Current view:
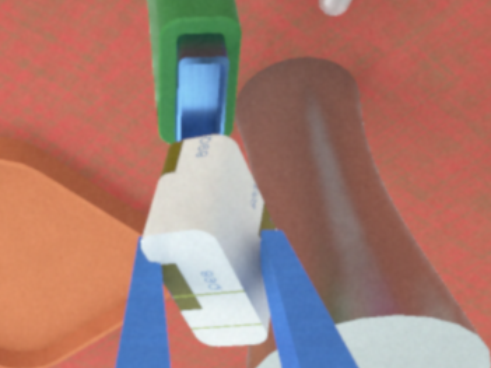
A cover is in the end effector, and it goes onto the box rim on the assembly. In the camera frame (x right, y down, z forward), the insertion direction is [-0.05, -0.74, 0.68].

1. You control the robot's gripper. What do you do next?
Tilt the cover's tail end 15° to the right and 2° away from the viewer, pivoting on its leading end. Turn it 24° clockwise, as seen from its tail end. Move the cover 2.6 mm to the left and 5.6 mm toward the viewer. Then push it straight on.
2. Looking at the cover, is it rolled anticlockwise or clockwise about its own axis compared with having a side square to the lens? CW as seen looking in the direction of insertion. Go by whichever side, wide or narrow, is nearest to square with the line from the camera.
anticlockwise
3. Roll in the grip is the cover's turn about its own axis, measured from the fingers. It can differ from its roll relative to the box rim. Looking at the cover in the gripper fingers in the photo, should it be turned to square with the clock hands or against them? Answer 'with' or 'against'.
with
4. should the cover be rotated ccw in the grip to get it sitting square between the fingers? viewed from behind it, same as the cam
no
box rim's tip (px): (201, 111)
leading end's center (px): (226, 196)
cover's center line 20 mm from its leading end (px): (210, 272)
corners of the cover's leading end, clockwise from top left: (162, 142), (231, 130), (285, 246), (221, 253)
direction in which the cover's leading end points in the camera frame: [0.21, -0.72, 0.66]
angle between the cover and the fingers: 18°
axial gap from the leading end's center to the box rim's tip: 20.9 mm
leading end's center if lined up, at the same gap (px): (211, 180)
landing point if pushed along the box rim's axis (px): (215, 127)
